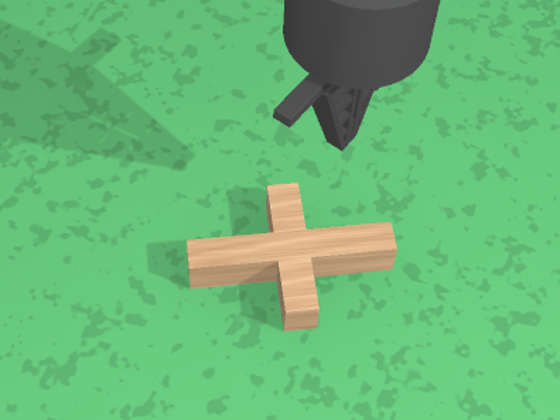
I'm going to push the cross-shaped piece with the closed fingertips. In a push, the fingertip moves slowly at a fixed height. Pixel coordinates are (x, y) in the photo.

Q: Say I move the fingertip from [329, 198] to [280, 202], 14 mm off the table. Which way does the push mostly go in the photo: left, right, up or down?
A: left

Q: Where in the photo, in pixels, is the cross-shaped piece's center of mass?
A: [291, 255]

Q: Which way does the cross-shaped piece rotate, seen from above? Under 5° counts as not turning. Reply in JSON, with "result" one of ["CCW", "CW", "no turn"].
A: {"result": "CCW"}
